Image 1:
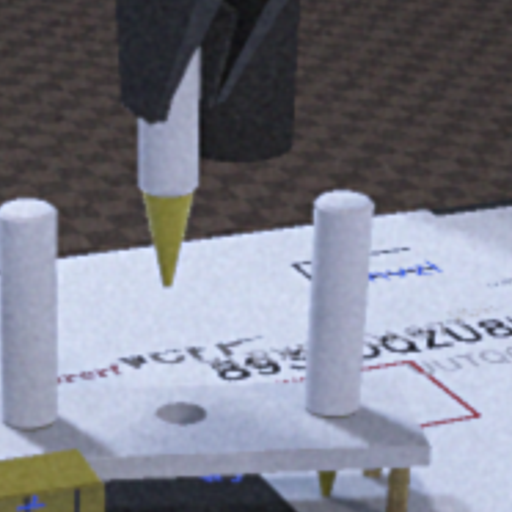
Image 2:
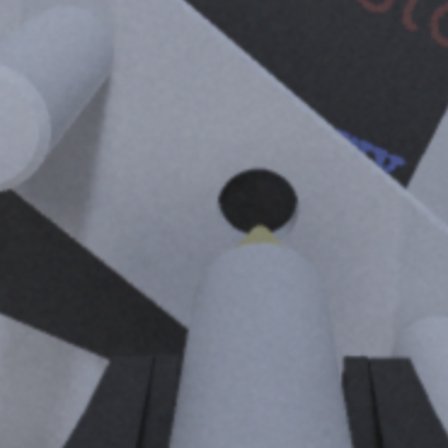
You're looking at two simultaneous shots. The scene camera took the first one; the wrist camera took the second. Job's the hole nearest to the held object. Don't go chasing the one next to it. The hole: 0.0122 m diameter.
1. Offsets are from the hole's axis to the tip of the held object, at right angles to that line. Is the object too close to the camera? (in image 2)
Yes.
